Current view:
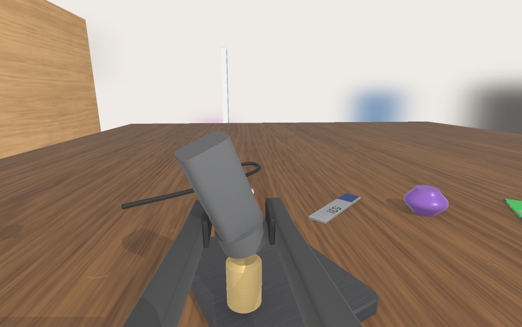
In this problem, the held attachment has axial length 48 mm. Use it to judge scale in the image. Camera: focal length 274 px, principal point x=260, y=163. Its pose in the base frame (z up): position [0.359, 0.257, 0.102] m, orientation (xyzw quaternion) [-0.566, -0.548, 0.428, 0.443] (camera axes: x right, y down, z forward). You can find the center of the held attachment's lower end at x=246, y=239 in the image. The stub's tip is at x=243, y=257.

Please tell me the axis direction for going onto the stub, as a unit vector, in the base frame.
[0.00, 0.00, -1.00]

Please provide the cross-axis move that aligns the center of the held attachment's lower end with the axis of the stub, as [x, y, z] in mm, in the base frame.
[2.4, -1.2, 0.0]

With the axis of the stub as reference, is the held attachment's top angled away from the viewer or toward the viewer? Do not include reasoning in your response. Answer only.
Toward

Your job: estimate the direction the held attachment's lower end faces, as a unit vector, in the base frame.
[-0.23, 0.32, -0.92]

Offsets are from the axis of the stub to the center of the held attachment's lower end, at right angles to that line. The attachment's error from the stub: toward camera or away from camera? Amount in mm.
Away from camera, 2.4 mm.

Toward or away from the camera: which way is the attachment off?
Away from the camera
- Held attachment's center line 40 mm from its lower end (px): x=210, y=163
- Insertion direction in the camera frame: [0.00, 0.97, 0.24]
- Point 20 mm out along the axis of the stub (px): x=243, y=215
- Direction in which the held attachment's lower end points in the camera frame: [0.31, 0.83, 0.46]
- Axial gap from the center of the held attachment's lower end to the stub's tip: 7.7 mm
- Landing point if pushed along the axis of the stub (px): x=246, y=254
